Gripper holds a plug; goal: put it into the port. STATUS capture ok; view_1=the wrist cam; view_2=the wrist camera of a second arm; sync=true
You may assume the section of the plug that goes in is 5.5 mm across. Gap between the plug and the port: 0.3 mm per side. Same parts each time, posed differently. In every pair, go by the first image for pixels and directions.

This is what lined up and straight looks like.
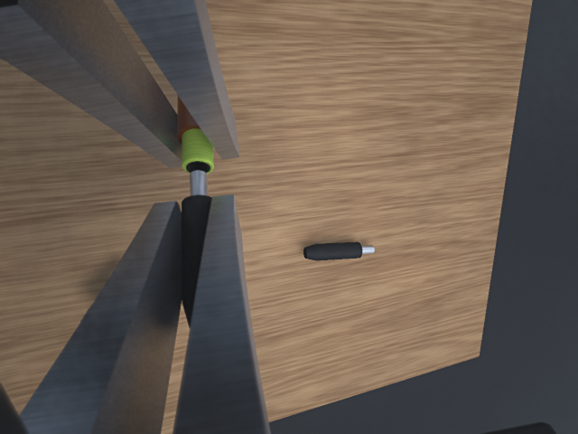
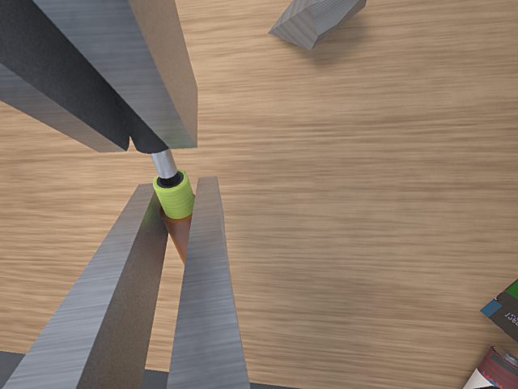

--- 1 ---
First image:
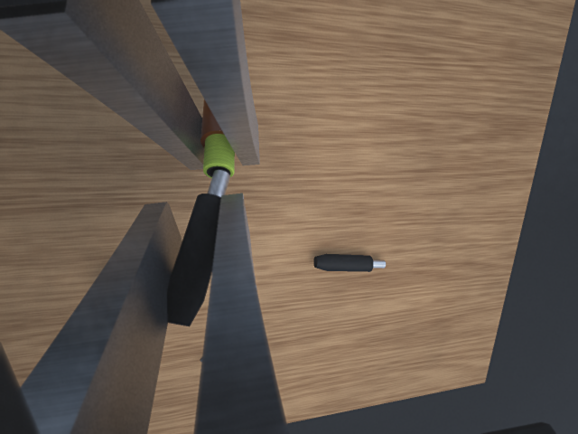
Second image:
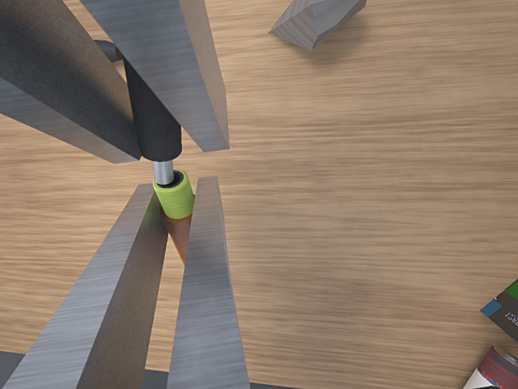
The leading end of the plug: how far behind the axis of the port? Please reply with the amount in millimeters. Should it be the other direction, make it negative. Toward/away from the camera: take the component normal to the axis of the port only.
-1
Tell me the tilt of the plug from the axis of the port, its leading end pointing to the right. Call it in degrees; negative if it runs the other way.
12.3
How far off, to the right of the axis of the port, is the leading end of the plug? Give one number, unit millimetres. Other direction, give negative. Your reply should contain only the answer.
1
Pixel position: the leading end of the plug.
(222, 172)
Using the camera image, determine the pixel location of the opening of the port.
(218, 172)
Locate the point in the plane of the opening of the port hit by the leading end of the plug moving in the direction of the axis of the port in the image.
(222, 171)
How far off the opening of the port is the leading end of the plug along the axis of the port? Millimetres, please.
1 mm

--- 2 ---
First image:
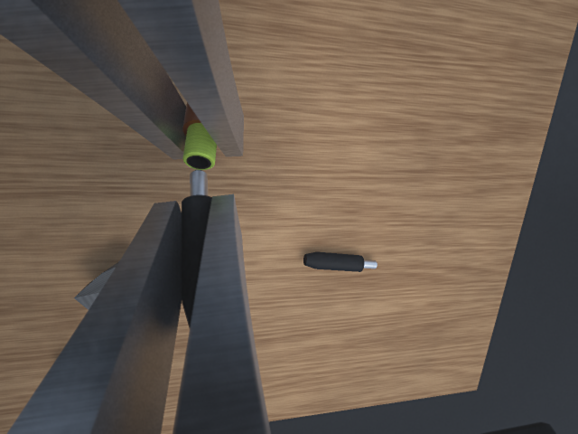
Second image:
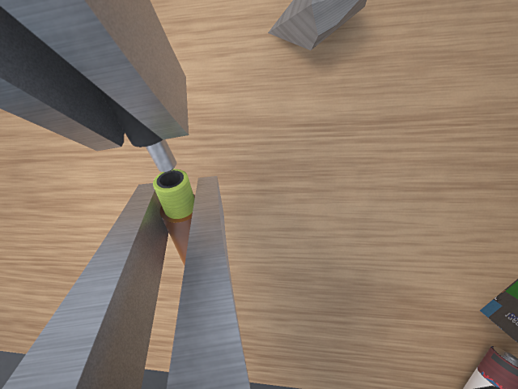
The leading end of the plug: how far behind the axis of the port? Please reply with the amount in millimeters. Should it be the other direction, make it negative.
1
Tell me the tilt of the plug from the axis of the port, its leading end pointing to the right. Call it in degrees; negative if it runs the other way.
-7.3
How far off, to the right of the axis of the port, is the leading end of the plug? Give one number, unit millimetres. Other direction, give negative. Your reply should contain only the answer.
0
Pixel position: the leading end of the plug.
(198, 172)
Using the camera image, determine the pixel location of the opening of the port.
(198, 162)
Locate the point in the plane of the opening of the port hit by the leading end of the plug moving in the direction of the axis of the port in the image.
(199, 164)
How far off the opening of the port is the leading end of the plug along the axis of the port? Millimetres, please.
3 mm

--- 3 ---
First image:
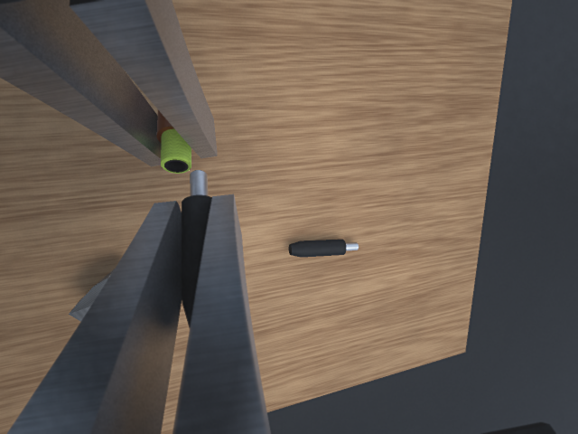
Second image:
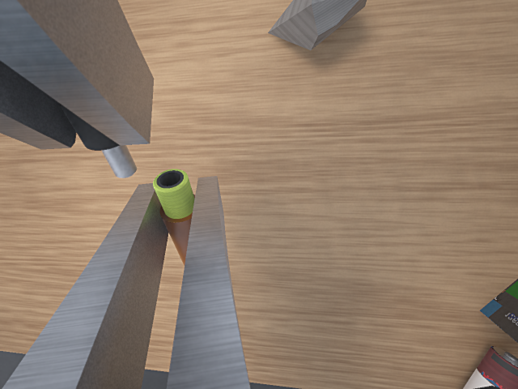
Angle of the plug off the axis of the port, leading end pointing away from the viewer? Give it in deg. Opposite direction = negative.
0.0
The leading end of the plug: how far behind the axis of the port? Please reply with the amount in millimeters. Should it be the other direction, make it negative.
-7
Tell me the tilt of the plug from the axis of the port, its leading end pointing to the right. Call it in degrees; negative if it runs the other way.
0.0
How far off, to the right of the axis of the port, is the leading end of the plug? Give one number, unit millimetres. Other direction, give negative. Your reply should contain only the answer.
7
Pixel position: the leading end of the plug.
(198, 172)
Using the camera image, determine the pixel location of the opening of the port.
(176, 166)
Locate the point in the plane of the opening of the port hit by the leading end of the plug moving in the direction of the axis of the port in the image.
(198, 156)
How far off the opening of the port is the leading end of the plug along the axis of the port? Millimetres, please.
7 mm
